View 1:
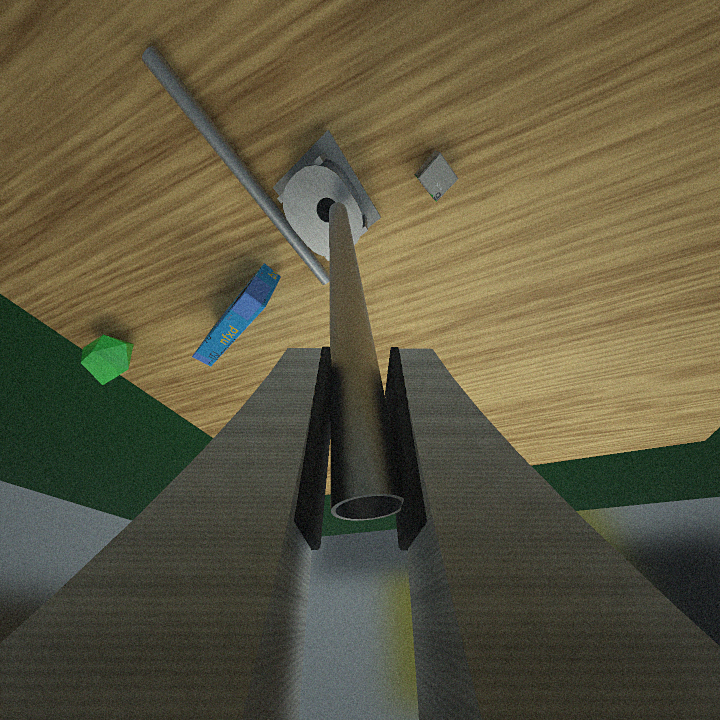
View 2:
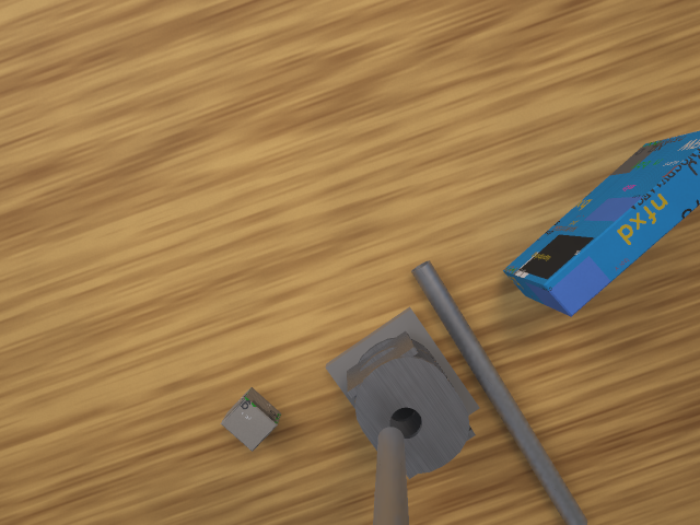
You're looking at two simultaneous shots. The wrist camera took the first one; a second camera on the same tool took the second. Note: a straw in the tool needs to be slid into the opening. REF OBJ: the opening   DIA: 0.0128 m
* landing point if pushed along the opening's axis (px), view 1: [339, 207]
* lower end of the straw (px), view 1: [338, 212]
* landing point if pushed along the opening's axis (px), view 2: [388, 426]
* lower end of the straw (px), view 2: [391, 439]

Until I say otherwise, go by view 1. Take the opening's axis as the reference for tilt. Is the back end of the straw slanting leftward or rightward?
It slants rightward.

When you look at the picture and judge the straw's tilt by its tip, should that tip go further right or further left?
The tip should go further right.
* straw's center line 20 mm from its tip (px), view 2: [391, 466]
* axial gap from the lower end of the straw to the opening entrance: 11.3 mm
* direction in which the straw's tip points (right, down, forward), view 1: [-0.09, -0.68, 0.73]

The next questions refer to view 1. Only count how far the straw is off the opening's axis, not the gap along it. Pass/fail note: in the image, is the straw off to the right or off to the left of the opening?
Off to the right

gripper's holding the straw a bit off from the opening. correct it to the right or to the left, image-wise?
to the left
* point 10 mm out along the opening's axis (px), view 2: [409, 434]
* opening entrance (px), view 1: [327, 210]
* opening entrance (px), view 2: [405, 423]

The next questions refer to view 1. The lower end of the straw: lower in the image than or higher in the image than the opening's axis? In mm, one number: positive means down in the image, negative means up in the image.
-1.6

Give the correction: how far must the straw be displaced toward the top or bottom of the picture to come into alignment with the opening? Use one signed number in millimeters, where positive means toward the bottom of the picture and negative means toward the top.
+1.6 mm

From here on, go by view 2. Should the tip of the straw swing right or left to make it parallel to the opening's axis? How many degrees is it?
5° left

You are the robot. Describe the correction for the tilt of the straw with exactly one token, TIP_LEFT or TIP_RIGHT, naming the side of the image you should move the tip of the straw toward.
TIP_LEFT

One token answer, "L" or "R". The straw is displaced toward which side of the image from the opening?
L
